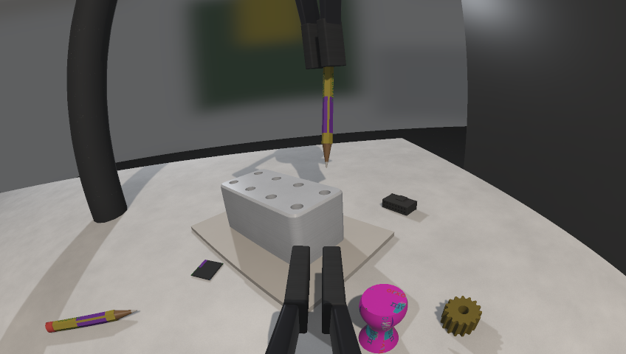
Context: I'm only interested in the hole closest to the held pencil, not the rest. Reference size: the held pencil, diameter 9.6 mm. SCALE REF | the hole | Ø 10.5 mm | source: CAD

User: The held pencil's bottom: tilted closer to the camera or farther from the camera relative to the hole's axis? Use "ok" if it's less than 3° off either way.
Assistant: closer

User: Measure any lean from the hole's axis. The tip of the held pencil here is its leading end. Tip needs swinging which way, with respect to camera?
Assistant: Away from the camera.

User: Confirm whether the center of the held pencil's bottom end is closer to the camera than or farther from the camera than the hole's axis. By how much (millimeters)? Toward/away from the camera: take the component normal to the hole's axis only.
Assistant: Unclear from this view: probably between 3.0 mm closer and 7.0 mm farther. I'd look again from closer, or from another side.

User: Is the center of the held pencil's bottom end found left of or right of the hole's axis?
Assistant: right

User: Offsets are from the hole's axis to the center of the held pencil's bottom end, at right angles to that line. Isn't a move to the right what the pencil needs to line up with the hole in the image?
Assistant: No

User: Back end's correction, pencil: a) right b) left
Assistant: b

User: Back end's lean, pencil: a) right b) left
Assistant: a

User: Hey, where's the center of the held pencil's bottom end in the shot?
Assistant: [326, 167]

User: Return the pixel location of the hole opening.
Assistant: [324, 192]

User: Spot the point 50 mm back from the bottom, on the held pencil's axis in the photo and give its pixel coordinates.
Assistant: [327, 111]

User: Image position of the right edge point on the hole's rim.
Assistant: [330, 192]

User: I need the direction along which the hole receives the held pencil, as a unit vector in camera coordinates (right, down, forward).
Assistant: [0.08, 0.94, 0.34]

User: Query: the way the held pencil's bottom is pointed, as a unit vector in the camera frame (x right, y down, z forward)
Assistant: [-0.03, 1.00, 0.03]

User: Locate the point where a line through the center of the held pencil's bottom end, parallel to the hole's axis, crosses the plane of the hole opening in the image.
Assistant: [327, 190]

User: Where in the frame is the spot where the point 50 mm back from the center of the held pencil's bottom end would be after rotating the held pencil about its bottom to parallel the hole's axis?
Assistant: [322, 110]

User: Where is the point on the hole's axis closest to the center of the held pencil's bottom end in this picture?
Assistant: [323, 169]
